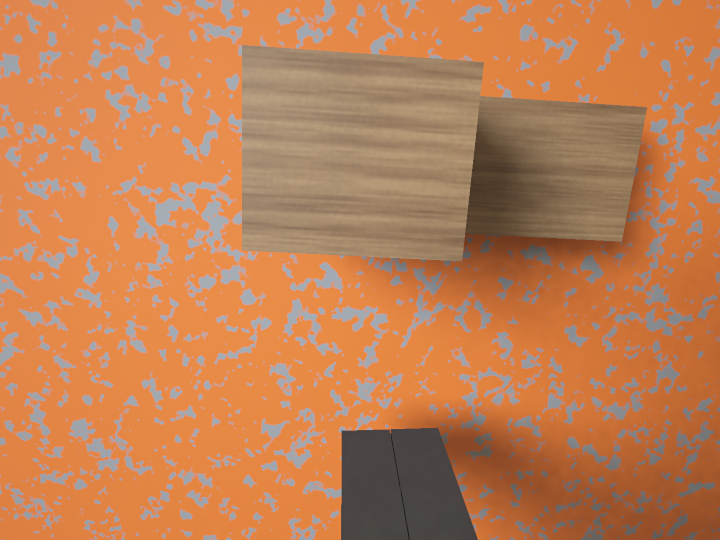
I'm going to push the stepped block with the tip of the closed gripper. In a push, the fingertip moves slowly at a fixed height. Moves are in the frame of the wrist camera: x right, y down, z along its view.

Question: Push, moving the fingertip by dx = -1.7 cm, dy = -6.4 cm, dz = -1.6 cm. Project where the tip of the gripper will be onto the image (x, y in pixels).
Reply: (313, 179)

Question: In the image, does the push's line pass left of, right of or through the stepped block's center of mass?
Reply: Left of it

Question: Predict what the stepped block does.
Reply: It slides, and turns clockwise by about 20° (seen from above).

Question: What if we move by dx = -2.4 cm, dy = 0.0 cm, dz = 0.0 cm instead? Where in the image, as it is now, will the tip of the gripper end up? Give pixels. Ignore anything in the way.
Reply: (291, 455)

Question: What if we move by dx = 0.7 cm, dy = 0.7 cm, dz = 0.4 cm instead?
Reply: (416, 475)

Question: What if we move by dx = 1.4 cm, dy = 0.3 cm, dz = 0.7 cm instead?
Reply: (440, 457)

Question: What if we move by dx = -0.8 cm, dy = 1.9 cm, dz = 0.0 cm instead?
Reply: (356, 536)
